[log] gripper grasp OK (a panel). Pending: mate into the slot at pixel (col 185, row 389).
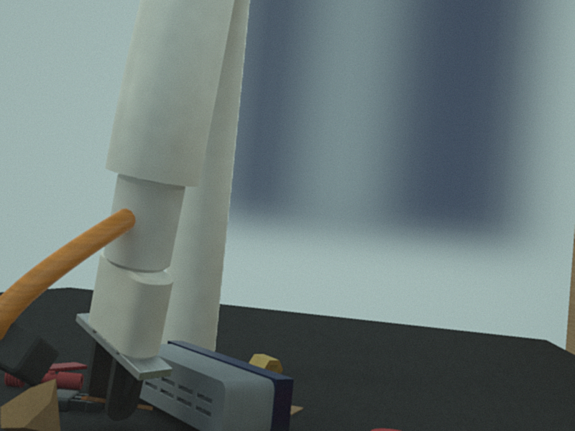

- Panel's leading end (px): (148, 408)
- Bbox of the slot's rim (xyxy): [177, 384, 192, 395]
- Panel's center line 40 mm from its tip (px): (92, 399)
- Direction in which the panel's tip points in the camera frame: [0.90, 0.25, 0.37]
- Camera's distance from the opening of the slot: 52.8 cm
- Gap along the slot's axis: 24.3 mm
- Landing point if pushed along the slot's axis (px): (179, 406)
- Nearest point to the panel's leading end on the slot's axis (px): (153, 391)
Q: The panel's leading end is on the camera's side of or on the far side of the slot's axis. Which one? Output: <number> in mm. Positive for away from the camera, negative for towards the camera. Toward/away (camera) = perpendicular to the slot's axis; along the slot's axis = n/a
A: 8.0
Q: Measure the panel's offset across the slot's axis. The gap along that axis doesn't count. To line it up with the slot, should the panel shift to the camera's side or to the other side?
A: the camera's side
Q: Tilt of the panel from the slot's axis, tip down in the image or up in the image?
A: Down
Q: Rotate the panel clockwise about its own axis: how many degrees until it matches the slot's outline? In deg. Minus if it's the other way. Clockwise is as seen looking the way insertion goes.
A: 12
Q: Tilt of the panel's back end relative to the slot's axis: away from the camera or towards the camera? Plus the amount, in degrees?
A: Away, 11°
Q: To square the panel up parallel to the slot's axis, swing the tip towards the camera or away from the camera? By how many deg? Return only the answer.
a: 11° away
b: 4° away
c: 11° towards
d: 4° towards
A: a
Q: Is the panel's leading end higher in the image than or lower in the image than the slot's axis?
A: Lower
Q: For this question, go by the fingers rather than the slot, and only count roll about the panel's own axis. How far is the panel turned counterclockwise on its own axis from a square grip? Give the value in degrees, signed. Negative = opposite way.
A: 26
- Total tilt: 16°
